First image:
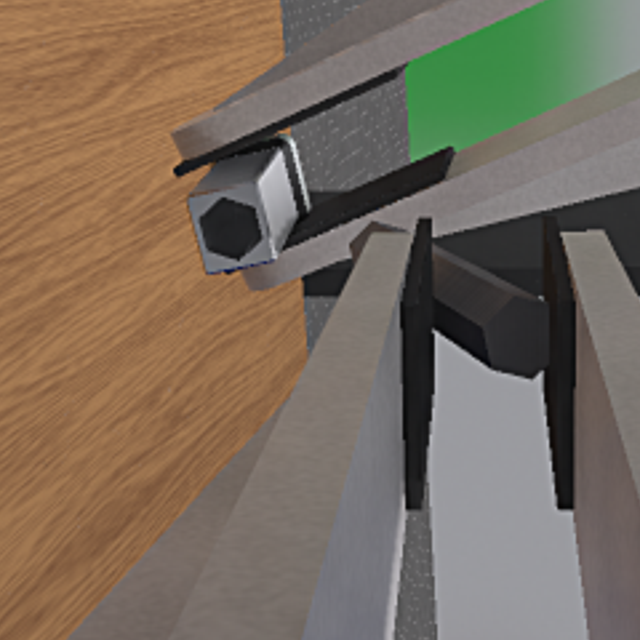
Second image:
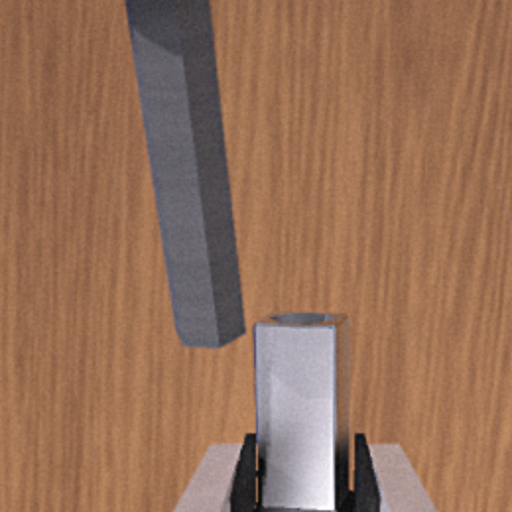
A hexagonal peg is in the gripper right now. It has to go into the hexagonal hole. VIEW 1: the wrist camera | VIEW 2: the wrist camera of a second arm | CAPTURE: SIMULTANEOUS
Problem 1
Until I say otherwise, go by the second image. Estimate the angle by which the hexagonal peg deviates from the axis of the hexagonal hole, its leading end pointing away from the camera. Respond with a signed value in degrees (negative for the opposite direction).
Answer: 18
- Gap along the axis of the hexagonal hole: 1.6 mm
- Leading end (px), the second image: (210, 331)
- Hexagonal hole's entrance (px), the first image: (230, 229)
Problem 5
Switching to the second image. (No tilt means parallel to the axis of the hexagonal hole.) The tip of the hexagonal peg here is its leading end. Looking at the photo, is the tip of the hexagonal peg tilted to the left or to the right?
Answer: To the right.
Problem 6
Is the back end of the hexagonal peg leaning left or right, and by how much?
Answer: Left, 4°
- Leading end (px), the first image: (379, 252)
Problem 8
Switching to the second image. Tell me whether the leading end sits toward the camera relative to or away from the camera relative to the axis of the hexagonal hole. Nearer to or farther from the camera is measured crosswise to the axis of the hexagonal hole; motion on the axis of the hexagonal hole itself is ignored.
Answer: Toward
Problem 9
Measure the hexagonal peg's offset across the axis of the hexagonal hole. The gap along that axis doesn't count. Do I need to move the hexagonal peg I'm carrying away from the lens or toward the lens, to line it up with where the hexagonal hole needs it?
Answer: I need to move it away from the lens.
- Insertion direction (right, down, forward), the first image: [0.02, -0.28, 0.96]
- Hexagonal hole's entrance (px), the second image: (302, 318)
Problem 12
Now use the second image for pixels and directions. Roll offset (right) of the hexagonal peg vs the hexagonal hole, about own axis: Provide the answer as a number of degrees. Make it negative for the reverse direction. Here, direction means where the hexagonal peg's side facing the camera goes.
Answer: 0
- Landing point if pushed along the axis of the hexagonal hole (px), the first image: (380, 249)
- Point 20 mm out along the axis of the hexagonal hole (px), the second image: (300, 177)
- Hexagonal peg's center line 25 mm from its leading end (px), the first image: (426, 280)
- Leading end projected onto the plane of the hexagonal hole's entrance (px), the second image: (211, 343)
